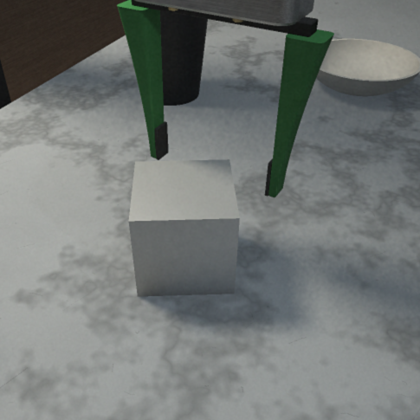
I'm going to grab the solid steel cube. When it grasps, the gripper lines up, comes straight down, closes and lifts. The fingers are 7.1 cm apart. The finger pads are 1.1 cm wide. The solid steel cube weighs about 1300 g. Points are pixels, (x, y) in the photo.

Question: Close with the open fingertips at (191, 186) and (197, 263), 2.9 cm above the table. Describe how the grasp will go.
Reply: It's held firmly, and lifts cleanly.
